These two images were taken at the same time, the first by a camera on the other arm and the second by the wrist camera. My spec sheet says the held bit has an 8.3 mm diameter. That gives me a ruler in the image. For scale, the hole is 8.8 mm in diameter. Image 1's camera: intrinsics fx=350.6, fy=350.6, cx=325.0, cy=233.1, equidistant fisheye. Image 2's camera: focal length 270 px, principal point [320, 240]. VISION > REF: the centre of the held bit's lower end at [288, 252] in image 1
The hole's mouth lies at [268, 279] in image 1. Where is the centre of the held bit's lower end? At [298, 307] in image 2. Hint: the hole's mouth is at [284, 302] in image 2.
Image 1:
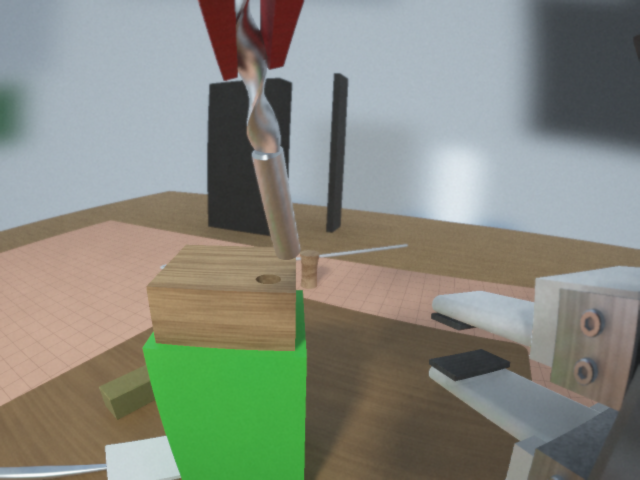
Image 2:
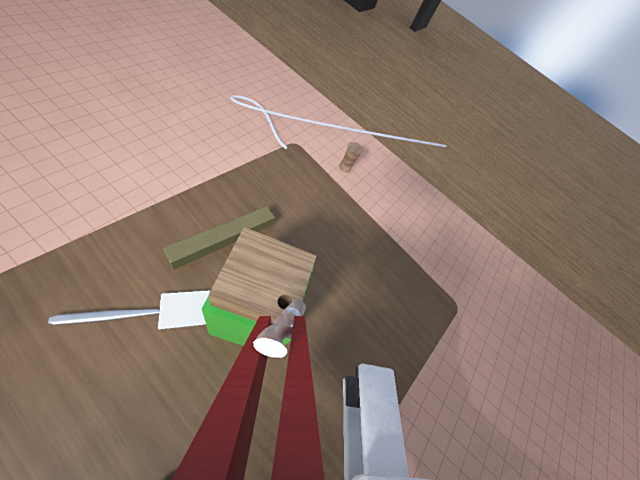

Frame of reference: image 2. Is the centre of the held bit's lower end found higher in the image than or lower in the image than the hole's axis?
Lower
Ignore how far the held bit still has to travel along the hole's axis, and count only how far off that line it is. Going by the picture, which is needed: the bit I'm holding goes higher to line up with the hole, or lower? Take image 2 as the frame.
higher
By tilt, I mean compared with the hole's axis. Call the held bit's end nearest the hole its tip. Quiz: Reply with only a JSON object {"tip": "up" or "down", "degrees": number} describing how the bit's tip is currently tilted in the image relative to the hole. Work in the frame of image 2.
{"tip": "up", "degrees": 21}
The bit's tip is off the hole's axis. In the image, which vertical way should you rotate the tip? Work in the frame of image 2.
Down
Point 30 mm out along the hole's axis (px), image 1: [268, 192]
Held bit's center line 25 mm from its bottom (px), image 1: [274, 188]
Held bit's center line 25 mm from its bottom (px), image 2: [293, 313]
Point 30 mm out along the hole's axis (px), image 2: [296, 285]
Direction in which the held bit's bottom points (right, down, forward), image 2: [0.00, 0.13, 0.99]
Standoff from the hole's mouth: 10.9 mm
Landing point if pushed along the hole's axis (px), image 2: [293, 312]
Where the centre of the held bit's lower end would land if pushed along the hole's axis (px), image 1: [287, 283]
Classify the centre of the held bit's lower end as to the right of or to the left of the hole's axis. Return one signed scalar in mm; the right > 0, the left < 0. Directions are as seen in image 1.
6.7
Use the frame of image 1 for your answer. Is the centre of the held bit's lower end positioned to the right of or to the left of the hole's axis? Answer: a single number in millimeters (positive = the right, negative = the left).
6.7
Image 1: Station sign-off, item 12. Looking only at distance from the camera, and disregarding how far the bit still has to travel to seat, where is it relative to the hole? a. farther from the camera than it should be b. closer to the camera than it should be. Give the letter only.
b
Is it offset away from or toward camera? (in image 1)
Toward
